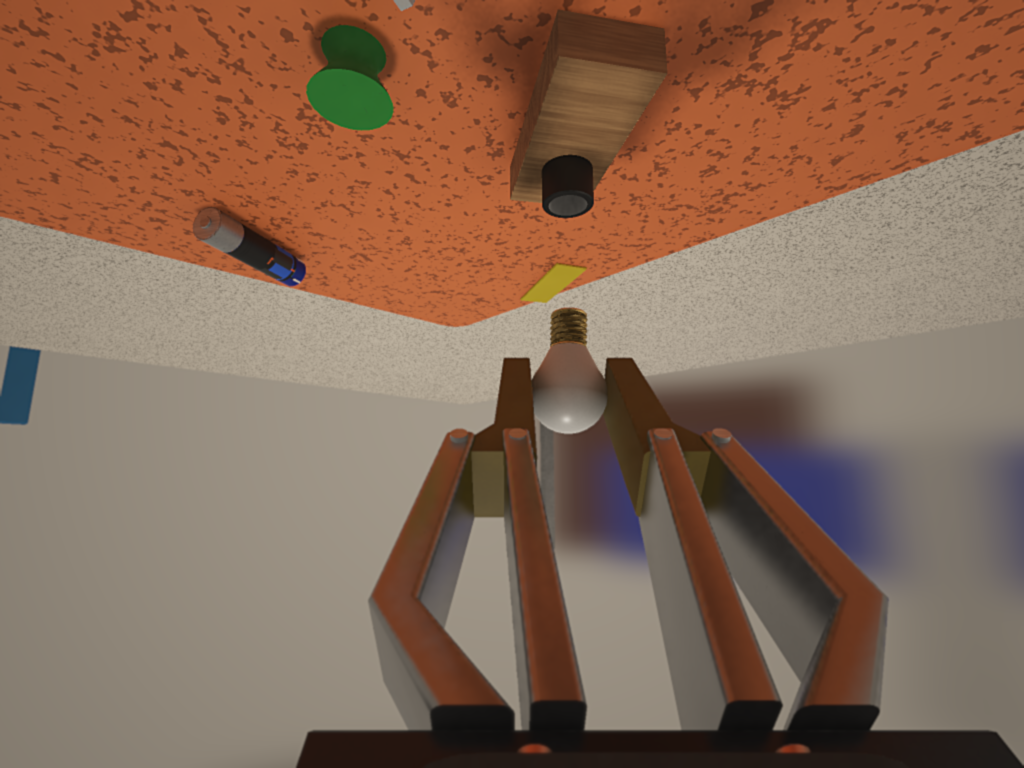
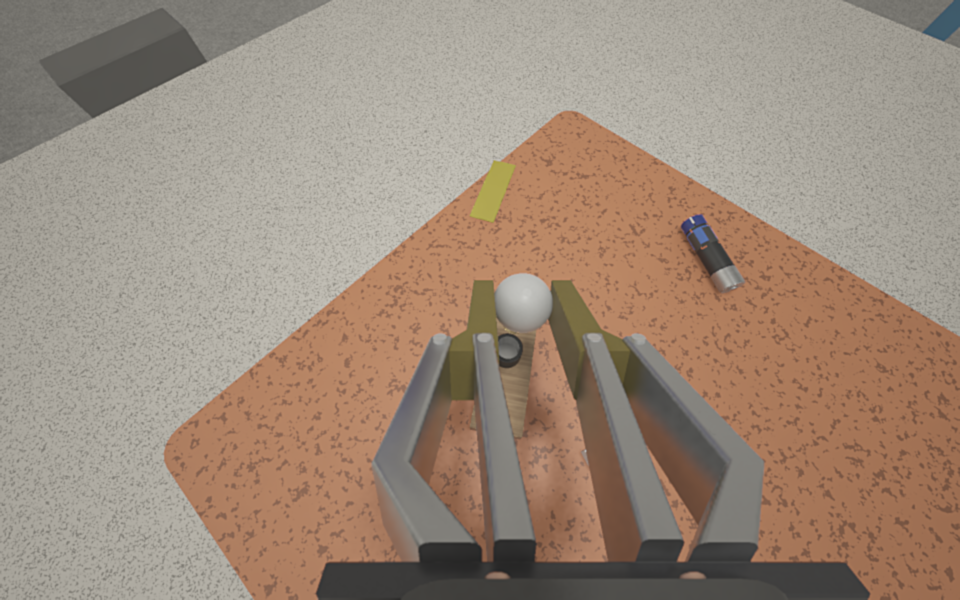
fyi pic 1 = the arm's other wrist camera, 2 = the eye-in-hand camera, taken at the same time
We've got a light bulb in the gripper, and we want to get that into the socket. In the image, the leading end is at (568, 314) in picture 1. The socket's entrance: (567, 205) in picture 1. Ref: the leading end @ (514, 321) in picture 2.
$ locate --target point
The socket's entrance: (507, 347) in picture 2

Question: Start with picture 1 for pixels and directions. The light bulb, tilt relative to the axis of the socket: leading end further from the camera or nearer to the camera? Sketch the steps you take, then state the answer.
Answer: If it were straight, the light bulb would be seen about 72° from end-on
It's seen about 67° from end-on
Its tail end leans 72 - 67 = 5° nearer to the camera, so its leading end points further from the camera
Answer: further
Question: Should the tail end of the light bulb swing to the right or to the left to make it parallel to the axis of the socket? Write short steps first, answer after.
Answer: Leading end at (568, 314)
30 mm back along its center line: (567, 391)
If it were straight, that would be at (570, 393)
The difference has a component of 2.7 px to the left
At about 2.79 px/mm, that's 2.7 / 2.79 = 1.0 mm
Its tail end leans asin(1.0 / 30) = 2° that way, so its leading end points to the right
Answer: right
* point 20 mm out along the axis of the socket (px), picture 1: (568, 253)
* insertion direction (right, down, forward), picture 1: [0.00, -0.98, 0.18]
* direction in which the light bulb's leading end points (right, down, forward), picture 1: [0.04, -0.96, 0.26]
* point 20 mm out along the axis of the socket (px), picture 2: (510, 337)
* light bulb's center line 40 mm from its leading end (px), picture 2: (525, 296)
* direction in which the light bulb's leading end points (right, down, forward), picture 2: [-0.04, 0.34, 0.94]
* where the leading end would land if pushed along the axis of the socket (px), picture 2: (508, 346)
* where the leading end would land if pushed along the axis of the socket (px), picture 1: (566, 206)
